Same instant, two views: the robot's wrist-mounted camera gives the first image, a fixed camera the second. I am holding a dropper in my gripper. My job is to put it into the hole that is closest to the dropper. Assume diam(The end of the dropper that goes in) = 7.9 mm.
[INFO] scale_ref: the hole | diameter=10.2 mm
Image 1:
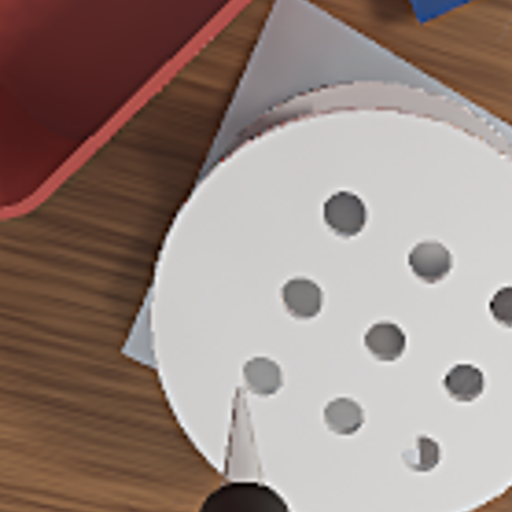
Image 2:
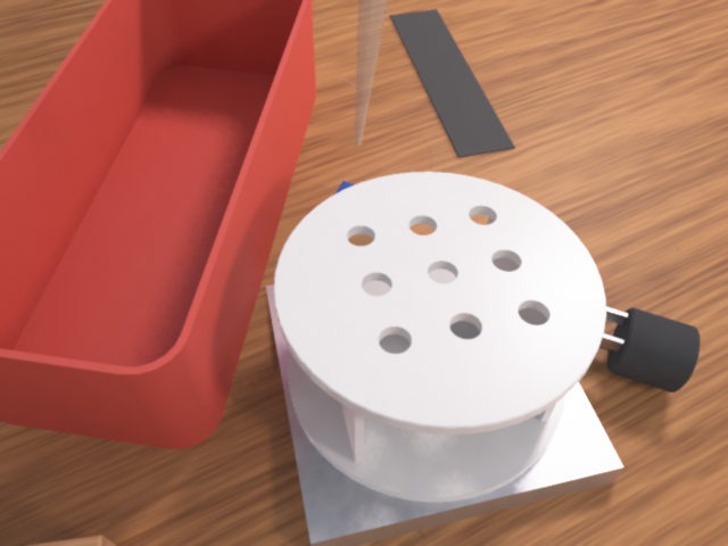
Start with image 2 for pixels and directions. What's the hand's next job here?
Swing the dropper's rear end 5 degrees left and 5 degrees toward the camera, pivoting on its leading end. Move the dropper 5.9 mm right and 4.5 mm away from the camera. Then guide it straight in.
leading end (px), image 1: (240, 390)
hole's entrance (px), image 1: (301, 298)
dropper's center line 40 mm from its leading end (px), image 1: (243, 487)
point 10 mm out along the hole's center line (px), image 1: (298, 311)
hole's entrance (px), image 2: (376, 284)
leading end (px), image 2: (357, 144)
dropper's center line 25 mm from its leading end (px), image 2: (368, 45)
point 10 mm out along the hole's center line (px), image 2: (377, 263)
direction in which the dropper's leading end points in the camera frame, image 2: [-0.10, 0.72, 0.69]
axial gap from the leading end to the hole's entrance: 59.3 mm
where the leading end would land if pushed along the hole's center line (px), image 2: (358, 294)
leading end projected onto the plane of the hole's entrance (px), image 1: (270, 295)
